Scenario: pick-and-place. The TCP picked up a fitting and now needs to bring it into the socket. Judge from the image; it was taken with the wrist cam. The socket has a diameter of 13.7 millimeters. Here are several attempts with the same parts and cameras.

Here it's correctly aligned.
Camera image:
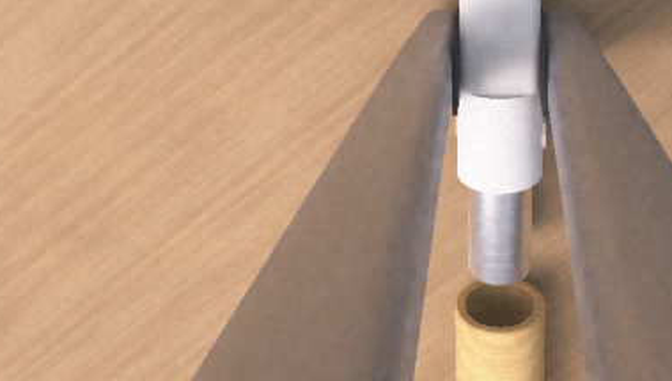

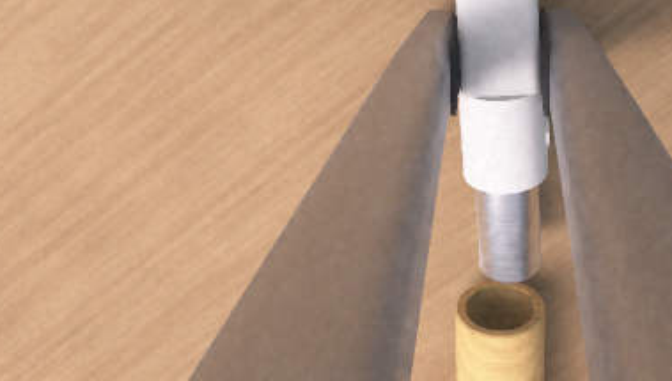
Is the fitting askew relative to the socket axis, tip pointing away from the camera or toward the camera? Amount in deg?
Away, 2°

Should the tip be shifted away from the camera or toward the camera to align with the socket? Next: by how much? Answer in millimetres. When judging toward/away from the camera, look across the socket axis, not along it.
Toward, 1 mm

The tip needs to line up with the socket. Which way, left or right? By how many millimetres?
Left, 2 mm

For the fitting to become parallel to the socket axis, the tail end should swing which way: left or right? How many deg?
Right, 3°

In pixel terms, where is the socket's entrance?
(500, 306)

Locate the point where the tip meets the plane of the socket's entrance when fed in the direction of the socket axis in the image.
(510, 303)

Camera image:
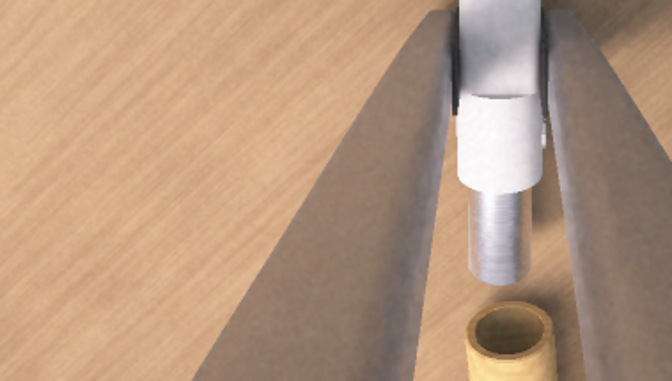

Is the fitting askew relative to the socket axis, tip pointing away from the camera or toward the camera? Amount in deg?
0°

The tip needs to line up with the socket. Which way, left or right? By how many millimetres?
Right, 1 mm

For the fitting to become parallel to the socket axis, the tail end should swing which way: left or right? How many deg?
Left, 4°

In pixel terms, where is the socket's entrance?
(509, 329)

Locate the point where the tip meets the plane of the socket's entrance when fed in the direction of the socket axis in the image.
(505, 329)

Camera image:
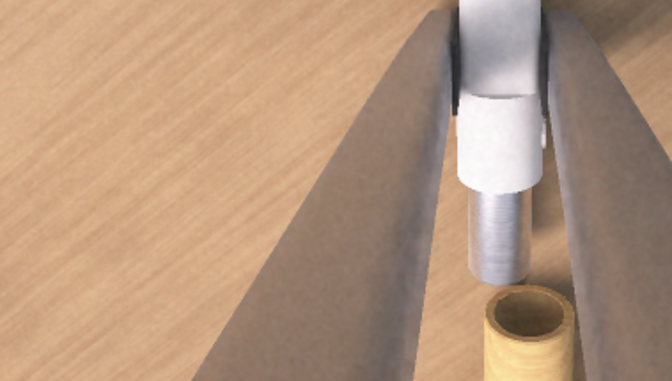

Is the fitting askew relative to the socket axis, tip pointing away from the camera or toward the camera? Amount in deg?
0°

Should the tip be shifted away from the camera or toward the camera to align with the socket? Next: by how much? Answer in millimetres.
Toward, 1 mm

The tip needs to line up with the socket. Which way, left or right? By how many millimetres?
Right, 6 mm

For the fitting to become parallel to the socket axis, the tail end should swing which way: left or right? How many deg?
0°

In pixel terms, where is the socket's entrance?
(529, 311)

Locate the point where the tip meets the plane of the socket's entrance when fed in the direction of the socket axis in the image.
(500, 307)

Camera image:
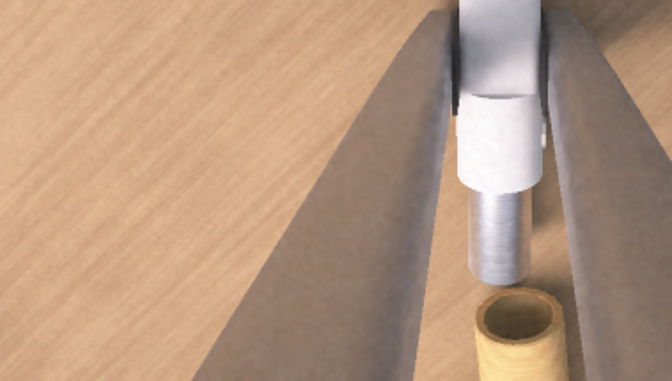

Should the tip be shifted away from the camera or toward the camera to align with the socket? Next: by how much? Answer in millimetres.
Toward, 1 mm

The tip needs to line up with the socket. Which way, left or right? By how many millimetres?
Right, 3 mm

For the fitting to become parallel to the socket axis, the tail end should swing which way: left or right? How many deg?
Left, 5°

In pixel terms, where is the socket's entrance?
(518, 314)

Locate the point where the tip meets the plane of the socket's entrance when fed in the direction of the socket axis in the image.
(504, 313)

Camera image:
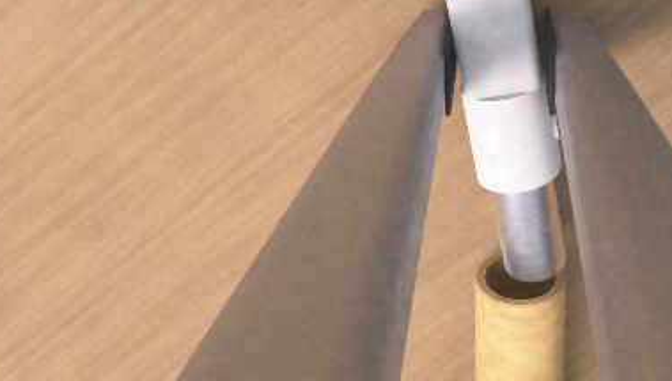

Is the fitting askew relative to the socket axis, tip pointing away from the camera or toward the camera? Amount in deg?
Away, 1°

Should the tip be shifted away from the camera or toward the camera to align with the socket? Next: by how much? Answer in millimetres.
Toward, 1 mm

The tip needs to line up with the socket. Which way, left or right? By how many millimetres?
Left, 3 mm

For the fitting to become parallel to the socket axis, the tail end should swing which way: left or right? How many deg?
Right, 9°

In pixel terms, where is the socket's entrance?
(520, 276)

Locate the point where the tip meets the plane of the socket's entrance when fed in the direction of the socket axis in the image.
(535, 272)
